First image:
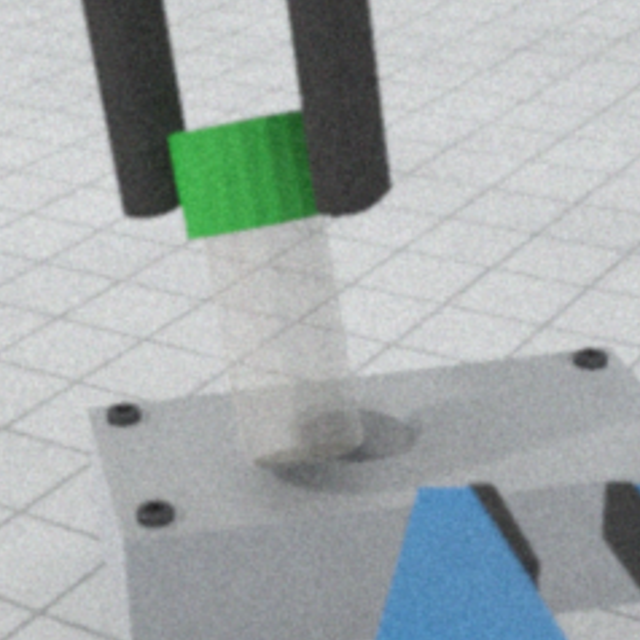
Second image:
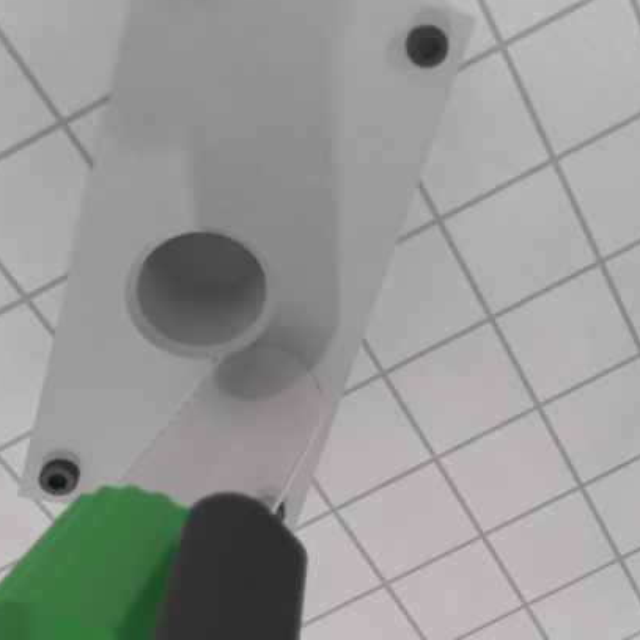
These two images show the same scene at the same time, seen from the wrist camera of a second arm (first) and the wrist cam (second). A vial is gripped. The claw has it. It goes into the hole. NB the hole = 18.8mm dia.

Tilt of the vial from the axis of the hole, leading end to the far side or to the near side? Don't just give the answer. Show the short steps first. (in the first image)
If it were straight, the vial would be seen about 62° from end-on
It's seen about 80° from end-on
Its tail end leans 80 - 62 = 18° to the far side, so its leading end points to the near side
Answer: near side
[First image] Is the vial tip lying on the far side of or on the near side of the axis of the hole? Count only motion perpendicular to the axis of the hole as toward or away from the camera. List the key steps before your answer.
The first image: leading end at x=304, y=454, hole at x=355, y=429
The second image: leading end at x=268, y=394, hole at x=201, y=294
Let g be the gap along the axis, d the offset away from the first image's camera, and s the offset to the right in the first image
s ≈ -7.9 mm
In the first image it looks -3.8 mm out along the axis: 0.89 g + 0.46 d + 0.01 s = -3.8
In the second image it looks 12.6 mm across the axis (right is positive): -0.95 d + 0.3 s = 12.6
Solving: g = 4.0 mm, d = -15.8 mm
Answer: near side
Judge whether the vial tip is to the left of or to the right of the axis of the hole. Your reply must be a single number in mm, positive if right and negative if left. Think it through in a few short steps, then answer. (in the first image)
Leading end at x=304, y=454, hole at x=355, y=429
Gap along the axis ≈ 4.0 mm
Pushed straight in, it lands at x=304, y=477
Its miss has a component of 50.9 px left
Scale that way ≈ 6.46 px/mm
Offset = 50.9 / 6.46 = 7.9 mm
Answer: -7.9
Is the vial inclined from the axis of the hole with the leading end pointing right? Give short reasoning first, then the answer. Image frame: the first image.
Leading end at x=304, y=454
30 mm back along its center line: x=268, y=255
If it were straight, that would be at x=302, y=266
The difference has a component of 35.6 px left
At about 6.97 px/mm, that's 35.6 / 6.97 = 5.1 mm
Its tail end leans asin(5.1 / 30) = 10° that way, so its leading end points right
Answer: yes
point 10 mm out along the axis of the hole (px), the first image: x=356, y=372
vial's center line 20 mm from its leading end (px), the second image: x=208, y=483
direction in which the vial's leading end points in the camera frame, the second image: [0.24, -0.29, 0.93]
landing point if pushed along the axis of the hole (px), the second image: x=268, y=379
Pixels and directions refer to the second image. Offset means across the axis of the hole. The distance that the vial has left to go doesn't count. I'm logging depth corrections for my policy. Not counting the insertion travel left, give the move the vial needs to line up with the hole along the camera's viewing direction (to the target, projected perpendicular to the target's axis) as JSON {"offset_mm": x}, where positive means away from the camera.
{"offset_mm": -13.4}
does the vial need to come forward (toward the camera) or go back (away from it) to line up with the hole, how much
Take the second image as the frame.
forward, 13.4 mm
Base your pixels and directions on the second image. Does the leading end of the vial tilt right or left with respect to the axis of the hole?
right
